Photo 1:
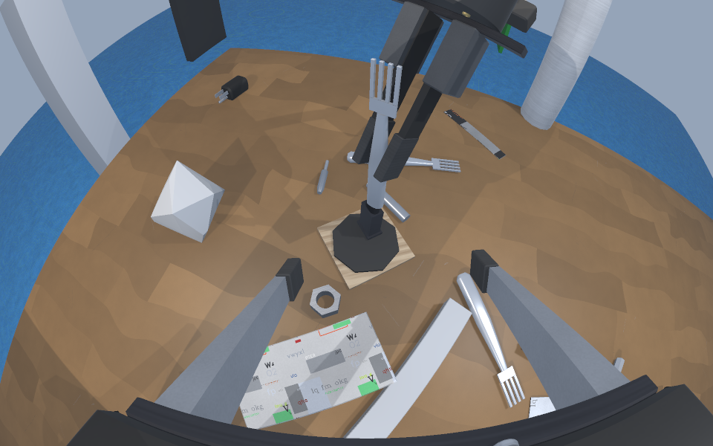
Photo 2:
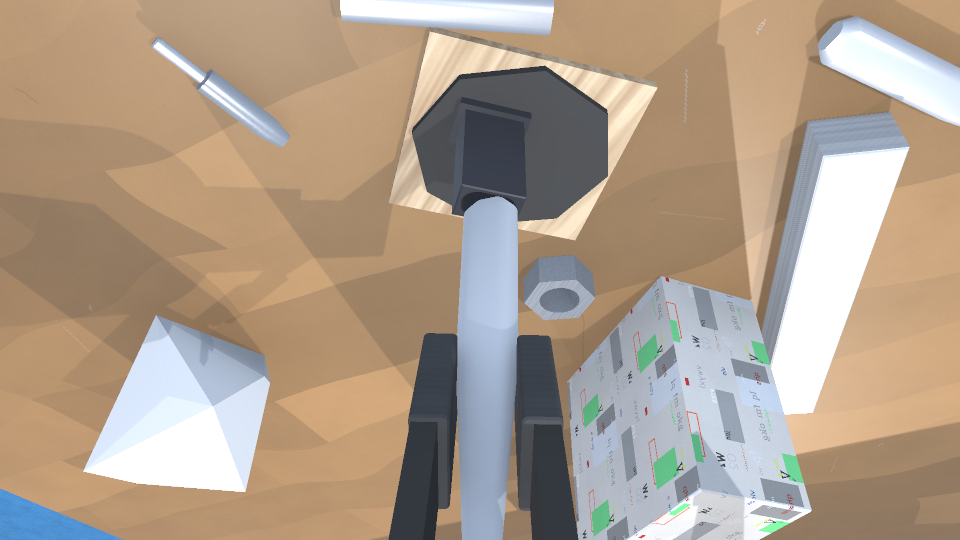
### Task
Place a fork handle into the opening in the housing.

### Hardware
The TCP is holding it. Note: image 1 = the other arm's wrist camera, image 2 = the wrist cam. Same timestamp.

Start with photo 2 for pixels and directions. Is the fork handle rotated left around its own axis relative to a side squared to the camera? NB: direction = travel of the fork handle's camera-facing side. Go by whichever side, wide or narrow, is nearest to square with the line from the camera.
yes
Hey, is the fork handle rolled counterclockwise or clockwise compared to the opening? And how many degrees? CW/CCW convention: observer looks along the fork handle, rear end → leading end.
counterclockwise, 33°
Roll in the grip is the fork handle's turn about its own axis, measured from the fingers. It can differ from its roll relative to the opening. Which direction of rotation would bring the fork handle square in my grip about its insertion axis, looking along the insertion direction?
Clockwise
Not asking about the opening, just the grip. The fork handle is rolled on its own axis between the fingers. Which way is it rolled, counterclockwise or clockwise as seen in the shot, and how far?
Counterclockwise, 18°
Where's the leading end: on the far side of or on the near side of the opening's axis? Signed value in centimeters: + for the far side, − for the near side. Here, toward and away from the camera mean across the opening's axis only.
-0.21
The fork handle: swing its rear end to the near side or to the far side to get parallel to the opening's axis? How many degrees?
near side, 3°
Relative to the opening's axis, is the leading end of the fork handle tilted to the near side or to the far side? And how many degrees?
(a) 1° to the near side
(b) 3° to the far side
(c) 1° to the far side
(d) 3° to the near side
d
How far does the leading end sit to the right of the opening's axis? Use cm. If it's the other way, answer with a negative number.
0.07
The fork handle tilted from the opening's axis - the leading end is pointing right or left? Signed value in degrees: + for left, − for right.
-1
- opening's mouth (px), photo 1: [372, 206]
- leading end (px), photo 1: [374, 205]
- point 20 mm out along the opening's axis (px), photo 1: [374, 193]
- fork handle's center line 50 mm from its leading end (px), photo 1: [377, 170]
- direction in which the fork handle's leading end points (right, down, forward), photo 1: [0.00, 0.50, 0.87]
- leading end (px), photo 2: [490, 204]
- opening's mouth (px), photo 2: [488, 206]
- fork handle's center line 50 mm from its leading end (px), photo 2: [487, 347]
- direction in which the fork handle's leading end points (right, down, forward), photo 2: [0.03, -0.79, 0.61]
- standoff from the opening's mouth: 0.11 cm
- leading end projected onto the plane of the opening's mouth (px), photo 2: [490, 201]
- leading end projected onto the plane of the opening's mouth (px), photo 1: [374, 206]
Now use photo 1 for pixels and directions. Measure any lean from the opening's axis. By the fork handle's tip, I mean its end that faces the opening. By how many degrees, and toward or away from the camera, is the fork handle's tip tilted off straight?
2 degrees, away from the camera.
